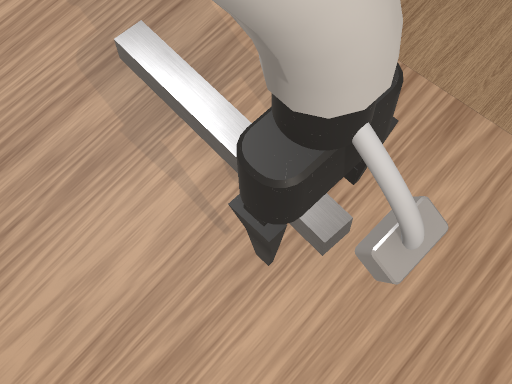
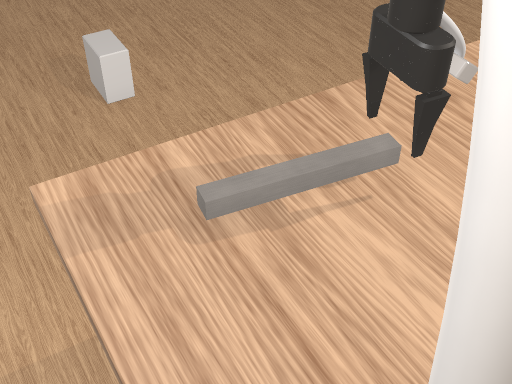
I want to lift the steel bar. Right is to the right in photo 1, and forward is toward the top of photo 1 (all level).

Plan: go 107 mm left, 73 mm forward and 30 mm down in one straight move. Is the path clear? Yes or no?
No
